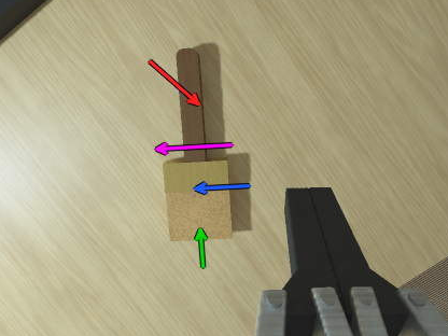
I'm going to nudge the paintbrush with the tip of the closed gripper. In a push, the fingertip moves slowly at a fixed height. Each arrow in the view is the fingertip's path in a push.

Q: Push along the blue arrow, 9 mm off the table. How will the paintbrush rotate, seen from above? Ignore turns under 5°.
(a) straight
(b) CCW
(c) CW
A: c
